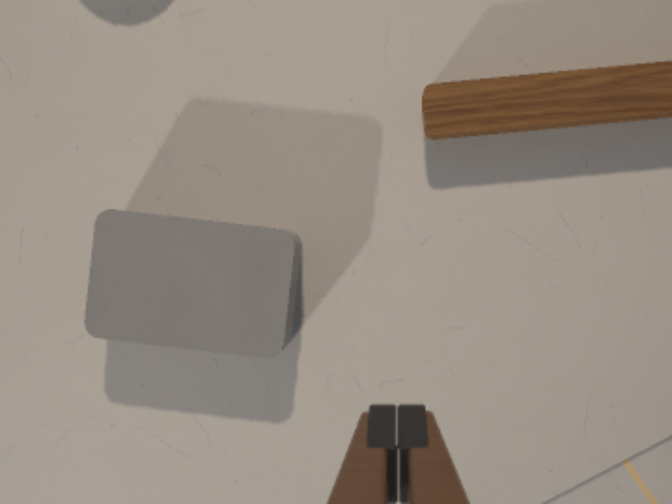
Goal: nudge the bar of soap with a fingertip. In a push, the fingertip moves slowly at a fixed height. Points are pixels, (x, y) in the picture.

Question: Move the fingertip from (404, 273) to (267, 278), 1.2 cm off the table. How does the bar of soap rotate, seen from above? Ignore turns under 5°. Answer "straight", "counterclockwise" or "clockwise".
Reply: straight
